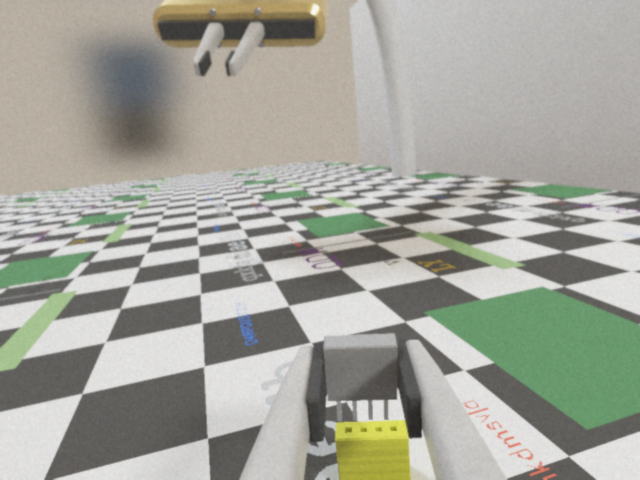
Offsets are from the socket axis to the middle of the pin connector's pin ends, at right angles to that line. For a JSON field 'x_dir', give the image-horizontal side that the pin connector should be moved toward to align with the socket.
right
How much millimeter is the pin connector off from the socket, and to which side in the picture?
2 mm to the left
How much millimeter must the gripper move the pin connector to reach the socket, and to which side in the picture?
2 mm to the right
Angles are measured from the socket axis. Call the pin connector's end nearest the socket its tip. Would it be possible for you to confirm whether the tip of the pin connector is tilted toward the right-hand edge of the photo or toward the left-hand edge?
It is tilted toward the left-hand edge.
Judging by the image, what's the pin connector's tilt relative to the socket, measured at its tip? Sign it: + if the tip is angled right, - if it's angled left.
-2°
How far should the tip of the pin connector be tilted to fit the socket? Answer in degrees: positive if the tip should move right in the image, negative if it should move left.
+2°
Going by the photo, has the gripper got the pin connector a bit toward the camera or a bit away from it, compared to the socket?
A bit toward the camera, 3 mm.
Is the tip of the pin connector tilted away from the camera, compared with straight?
Yes
